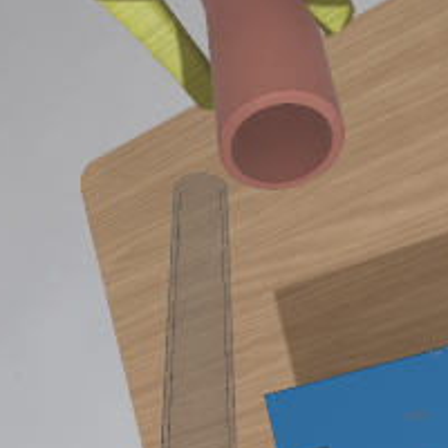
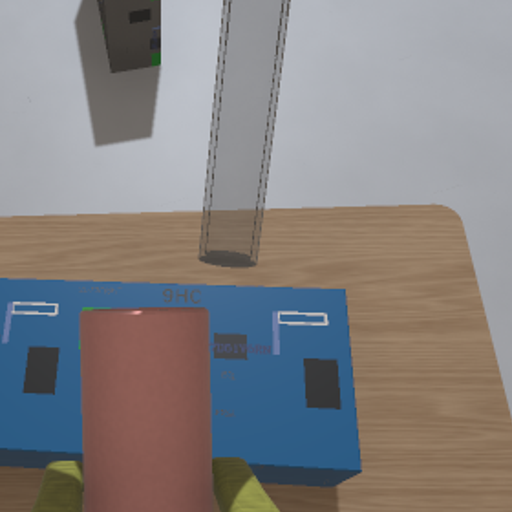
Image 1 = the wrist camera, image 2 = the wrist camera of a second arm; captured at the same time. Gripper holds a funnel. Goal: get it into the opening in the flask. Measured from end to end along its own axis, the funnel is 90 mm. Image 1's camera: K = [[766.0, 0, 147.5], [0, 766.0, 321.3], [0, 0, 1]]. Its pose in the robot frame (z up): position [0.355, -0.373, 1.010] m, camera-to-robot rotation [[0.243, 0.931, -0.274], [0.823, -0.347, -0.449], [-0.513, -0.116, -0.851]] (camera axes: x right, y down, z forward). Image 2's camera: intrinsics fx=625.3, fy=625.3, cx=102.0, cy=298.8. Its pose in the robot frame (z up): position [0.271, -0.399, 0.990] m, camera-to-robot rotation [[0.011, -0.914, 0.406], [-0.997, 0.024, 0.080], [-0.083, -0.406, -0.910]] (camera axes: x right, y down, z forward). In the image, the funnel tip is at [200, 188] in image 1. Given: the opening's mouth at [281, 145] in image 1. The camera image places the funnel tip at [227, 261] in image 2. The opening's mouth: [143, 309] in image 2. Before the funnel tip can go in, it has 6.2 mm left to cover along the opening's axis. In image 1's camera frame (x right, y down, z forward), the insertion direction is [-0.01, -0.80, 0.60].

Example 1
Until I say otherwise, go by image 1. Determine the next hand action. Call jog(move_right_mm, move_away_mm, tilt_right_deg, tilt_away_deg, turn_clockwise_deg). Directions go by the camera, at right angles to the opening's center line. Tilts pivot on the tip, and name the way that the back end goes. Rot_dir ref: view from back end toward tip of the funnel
jog(12.2, -0.4, 4, -11, 0)
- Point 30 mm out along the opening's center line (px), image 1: [309, 308]
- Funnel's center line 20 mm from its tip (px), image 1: [199, 314]
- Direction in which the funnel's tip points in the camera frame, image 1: [0.04, -0.90, 0.44]
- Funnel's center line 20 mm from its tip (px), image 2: [243, 117]
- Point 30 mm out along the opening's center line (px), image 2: [138, 95]
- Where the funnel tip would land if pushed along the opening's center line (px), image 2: [228, 308]
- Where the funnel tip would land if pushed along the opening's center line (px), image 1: [198, 159]

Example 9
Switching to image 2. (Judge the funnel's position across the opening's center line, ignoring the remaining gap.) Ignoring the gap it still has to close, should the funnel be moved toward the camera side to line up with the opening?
No

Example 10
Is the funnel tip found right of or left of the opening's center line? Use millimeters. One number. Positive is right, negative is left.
11.5
